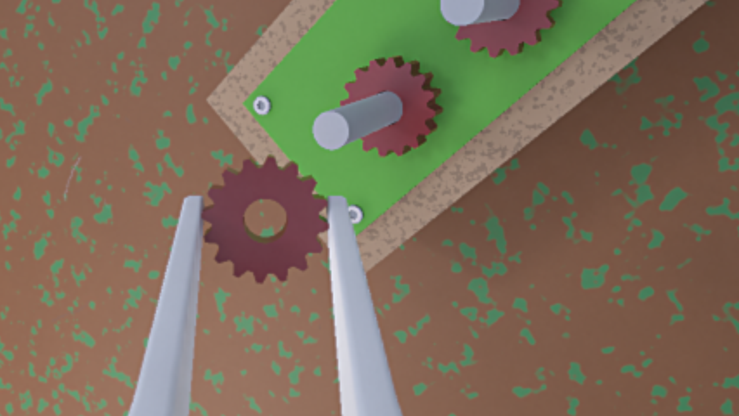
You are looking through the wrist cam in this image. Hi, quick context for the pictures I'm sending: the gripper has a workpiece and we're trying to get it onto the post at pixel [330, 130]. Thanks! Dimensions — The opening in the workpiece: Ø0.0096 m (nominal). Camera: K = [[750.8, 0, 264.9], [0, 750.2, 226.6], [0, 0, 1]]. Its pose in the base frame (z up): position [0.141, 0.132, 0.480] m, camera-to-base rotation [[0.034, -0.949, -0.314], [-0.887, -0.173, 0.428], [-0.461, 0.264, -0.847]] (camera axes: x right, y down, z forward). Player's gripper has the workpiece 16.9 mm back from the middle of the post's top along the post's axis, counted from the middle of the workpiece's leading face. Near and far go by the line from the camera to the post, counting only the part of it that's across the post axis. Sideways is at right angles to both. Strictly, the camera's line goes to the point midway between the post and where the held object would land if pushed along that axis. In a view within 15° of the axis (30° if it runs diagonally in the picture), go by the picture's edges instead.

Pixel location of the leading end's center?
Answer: [265, 215]
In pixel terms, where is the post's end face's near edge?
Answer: [346, 122]
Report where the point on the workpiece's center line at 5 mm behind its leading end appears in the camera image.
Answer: [265, 219]
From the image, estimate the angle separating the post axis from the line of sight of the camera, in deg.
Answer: 24
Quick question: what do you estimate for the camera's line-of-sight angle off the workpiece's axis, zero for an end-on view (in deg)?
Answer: 8
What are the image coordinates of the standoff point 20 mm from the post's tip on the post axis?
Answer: [293, 145]
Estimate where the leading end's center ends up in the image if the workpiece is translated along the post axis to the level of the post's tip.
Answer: [297, 198]
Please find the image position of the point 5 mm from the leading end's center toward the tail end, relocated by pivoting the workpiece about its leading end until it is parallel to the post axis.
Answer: [254, 221]
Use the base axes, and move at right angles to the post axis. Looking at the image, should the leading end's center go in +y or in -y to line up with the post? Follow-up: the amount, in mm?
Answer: 7.6 mm -y
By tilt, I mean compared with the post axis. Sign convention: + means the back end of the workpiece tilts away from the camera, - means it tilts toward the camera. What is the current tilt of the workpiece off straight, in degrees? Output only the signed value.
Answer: -28
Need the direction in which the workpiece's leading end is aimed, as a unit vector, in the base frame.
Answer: [-0.16, 0.45, -0.88]
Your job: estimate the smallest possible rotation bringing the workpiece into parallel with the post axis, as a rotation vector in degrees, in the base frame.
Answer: [-27, -9, 0]
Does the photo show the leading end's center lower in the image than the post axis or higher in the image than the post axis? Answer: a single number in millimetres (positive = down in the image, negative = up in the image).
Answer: 11.1
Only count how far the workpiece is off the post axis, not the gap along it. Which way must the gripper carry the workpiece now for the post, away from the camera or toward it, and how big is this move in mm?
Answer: Toward the camera, 15.6 mm.
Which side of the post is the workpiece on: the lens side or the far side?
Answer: the far side
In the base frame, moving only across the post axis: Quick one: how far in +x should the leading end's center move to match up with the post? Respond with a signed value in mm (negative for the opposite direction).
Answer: 17.6
